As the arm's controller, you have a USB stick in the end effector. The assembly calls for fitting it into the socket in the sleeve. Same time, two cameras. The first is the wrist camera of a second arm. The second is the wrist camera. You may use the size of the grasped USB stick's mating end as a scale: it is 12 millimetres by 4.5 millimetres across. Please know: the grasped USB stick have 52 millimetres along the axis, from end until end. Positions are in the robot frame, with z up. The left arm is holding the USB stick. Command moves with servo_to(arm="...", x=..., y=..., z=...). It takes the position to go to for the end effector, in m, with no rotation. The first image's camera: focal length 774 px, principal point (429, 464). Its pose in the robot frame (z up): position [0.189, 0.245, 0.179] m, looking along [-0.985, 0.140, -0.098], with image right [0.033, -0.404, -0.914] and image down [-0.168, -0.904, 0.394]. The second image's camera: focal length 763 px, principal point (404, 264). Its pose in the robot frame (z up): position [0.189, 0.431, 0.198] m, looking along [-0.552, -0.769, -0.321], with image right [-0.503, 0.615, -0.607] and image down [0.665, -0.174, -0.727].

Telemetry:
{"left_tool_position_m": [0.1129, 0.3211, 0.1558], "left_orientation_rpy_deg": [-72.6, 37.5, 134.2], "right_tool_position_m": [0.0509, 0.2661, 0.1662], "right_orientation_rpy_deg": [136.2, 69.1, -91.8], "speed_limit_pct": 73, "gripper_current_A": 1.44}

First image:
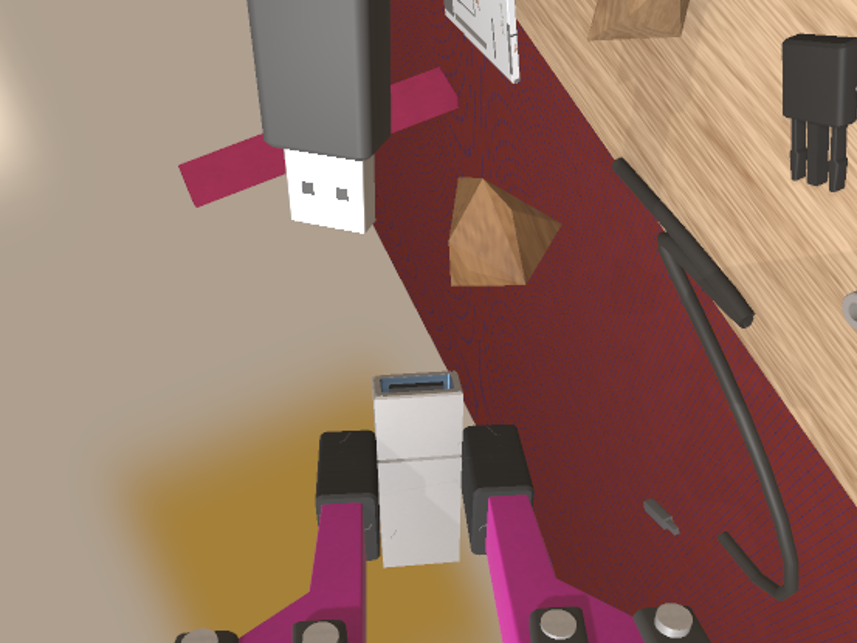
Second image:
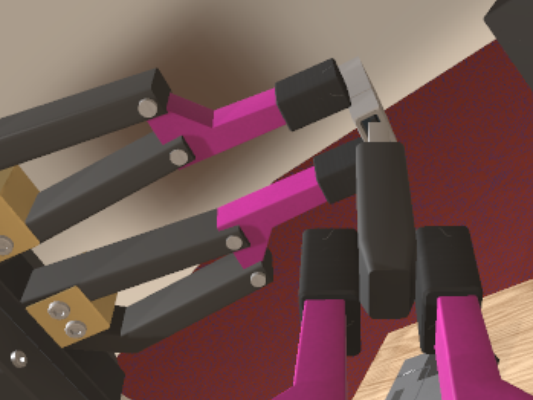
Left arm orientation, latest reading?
[-72.6, 37.5, 134.2]
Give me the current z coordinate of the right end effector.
0.1662
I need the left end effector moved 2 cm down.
servo_to(arm="left", x=0.1129, y=0.3211, z=0.1358)
